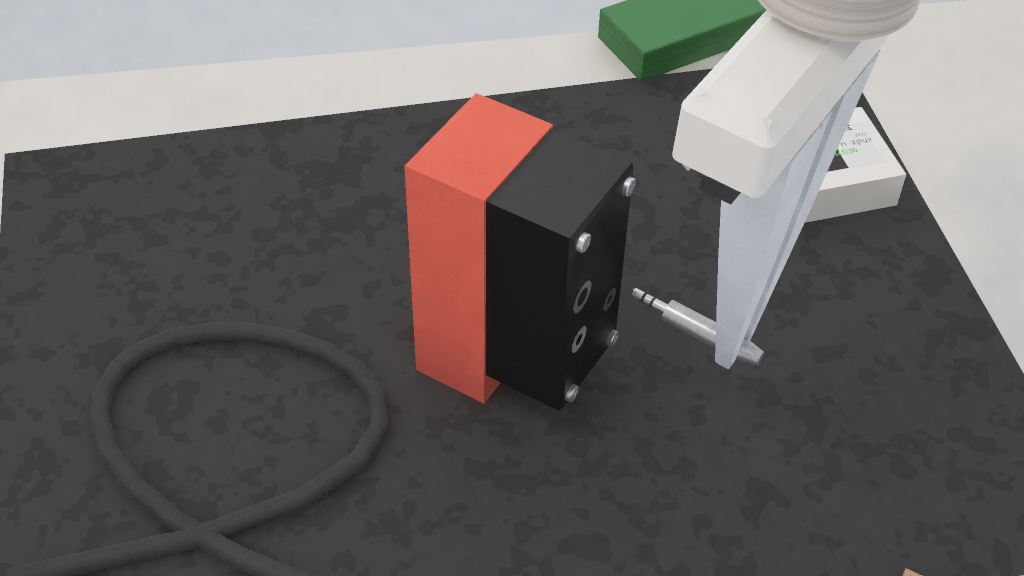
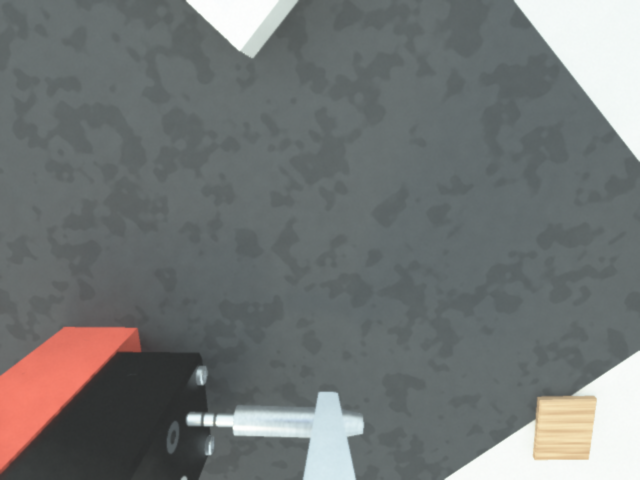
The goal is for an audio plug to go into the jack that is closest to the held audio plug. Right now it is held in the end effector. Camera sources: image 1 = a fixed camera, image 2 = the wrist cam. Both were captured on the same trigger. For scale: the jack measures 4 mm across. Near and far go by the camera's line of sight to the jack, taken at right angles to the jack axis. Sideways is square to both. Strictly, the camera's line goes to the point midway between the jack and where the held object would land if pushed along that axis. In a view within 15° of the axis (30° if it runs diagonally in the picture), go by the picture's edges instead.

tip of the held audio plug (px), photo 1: (632,291)
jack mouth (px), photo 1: (609,299)
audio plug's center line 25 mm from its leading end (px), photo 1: (695,324)
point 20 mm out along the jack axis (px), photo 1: (661,322)
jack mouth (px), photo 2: (173,437)
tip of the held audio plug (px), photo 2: (187,418)
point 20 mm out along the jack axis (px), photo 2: (240,438)
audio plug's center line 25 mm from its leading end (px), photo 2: (274,421)
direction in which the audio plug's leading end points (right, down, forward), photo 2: [-1.00, -0.02, 0.01]
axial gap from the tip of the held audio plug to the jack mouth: 5.2 mm
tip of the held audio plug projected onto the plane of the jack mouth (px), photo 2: (169,418)
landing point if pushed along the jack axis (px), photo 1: (619,285)

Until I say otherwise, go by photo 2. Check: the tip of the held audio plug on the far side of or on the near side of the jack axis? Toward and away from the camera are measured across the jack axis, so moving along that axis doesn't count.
near side

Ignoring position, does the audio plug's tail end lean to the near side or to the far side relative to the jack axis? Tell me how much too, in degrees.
3 deg to the far side

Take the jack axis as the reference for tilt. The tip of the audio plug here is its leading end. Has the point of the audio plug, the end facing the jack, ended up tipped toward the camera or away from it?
Toward the camera
